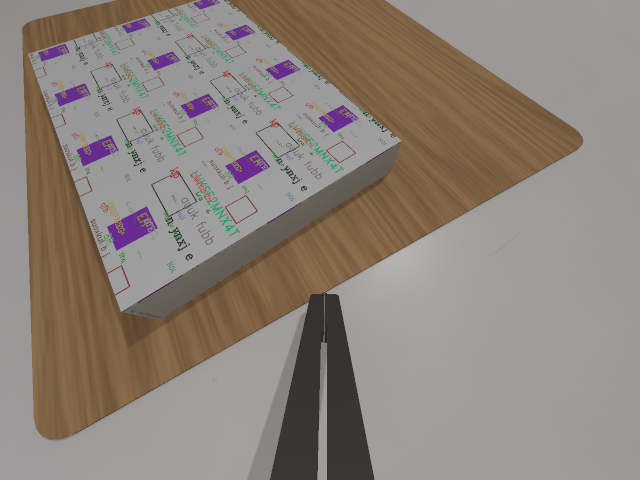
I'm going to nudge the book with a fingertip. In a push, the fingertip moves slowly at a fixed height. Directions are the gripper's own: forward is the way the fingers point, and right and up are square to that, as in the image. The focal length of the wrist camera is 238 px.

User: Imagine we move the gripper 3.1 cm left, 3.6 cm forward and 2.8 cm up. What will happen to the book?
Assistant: It slides along with almost no turn.

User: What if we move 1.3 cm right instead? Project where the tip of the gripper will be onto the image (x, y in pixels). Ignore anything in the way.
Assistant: [354, 299]
